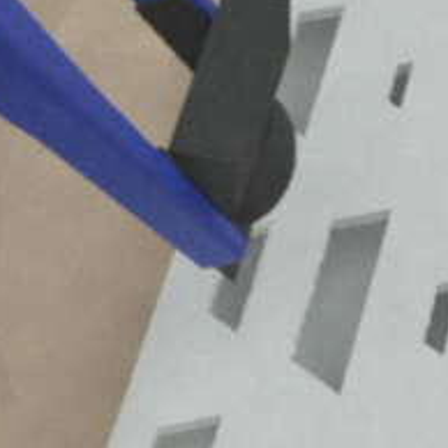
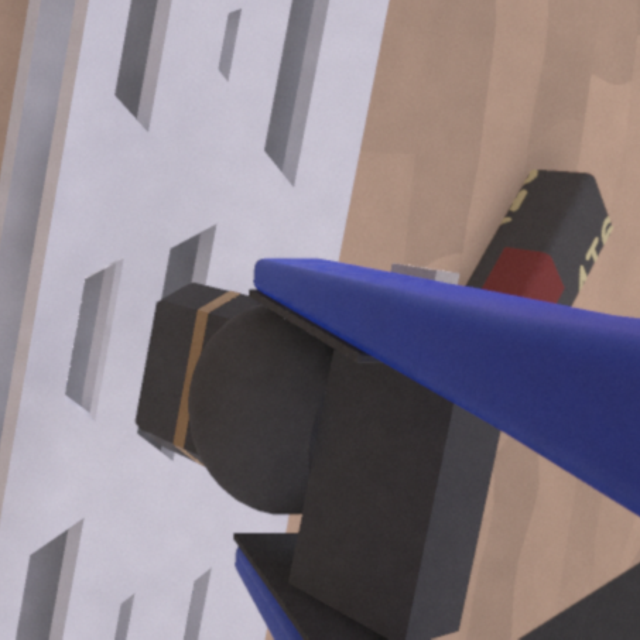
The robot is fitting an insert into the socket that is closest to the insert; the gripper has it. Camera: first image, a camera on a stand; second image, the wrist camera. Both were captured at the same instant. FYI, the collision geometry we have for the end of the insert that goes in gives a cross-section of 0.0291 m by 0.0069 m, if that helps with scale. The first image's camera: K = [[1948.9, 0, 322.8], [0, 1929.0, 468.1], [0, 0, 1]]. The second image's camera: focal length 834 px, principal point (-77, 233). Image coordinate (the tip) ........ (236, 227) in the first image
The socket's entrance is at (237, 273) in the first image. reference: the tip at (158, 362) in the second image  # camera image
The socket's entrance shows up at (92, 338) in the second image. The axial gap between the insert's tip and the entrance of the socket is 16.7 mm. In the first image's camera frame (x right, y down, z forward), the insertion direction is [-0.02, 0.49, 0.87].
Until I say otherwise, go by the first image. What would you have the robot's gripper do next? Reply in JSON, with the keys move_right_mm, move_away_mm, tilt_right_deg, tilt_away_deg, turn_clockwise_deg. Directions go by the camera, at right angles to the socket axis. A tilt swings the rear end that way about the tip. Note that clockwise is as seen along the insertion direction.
{"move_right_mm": 0.0, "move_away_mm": 0.0, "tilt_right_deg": 0, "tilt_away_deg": 0, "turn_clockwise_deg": 0}

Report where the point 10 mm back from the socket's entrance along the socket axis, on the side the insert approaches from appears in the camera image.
(236, 246)

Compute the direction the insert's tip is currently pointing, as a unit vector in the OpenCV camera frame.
[-0.02, 0.49, 0.87]

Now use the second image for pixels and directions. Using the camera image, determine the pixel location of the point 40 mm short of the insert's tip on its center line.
(389, 445)

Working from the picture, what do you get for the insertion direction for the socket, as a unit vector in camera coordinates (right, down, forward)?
[-0.51, -0.14, 0.85]

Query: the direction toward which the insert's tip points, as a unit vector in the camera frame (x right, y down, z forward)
[-0.51, -0.14, 0.85]

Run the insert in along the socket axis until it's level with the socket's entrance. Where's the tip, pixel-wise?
(92, 338)

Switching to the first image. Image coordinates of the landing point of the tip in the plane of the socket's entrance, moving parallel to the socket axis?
(237, 273)

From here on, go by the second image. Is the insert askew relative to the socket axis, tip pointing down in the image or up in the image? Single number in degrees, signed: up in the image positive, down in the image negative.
0
